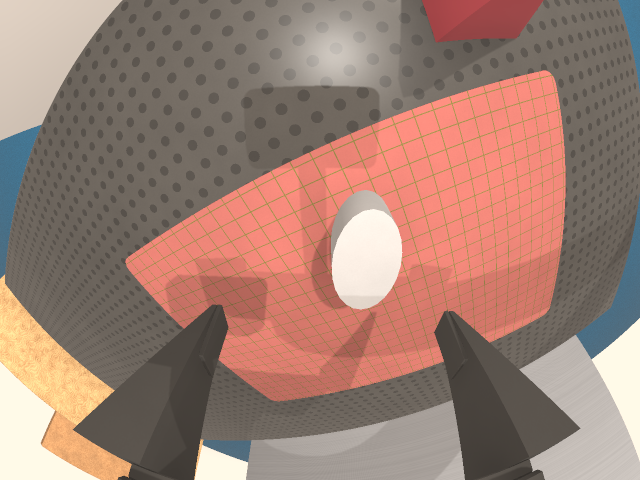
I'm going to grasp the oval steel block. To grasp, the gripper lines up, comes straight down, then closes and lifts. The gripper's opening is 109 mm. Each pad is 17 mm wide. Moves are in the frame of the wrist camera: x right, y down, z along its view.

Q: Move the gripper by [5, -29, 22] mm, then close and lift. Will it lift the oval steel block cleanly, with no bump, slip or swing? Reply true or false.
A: true

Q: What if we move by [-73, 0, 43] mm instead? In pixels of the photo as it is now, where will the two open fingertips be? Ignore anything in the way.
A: [156, 291] and [302, 305]

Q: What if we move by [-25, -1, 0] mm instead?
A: [182, 311] and [393, 323]

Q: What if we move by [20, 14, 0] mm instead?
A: [265, 344] and [467, 341]

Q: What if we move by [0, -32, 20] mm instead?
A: [235, 251] and [427, 258]

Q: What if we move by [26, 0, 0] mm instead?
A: [276, 318] and [479, 316]

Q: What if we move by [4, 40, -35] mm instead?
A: [219, 424] and [464, 420]

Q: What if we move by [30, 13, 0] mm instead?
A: [285, 343] and [481, 337]
